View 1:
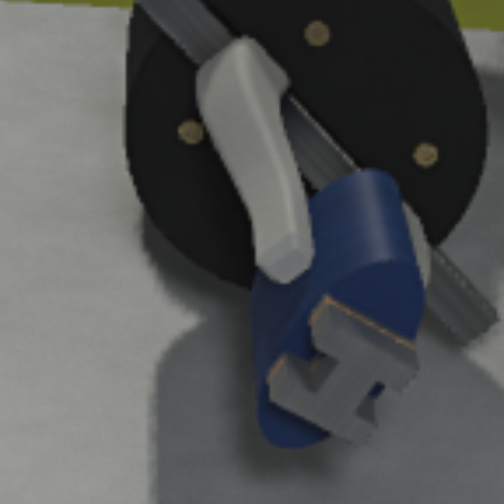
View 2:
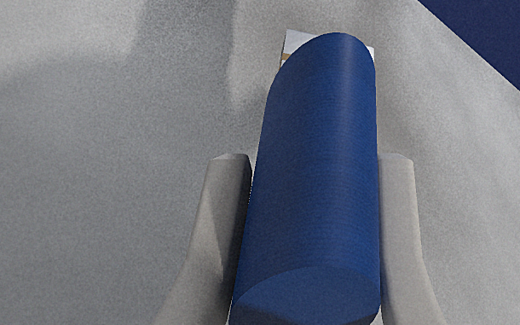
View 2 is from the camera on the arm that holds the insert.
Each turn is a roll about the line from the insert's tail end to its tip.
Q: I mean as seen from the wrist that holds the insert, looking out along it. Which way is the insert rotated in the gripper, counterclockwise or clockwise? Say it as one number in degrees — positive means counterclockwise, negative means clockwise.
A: -16

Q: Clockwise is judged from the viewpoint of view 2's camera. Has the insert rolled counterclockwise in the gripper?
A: no

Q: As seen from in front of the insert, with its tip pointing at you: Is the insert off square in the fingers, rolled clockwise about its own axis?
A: no

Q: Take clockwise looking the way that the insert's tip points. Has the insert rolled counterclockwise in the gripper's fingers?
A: no
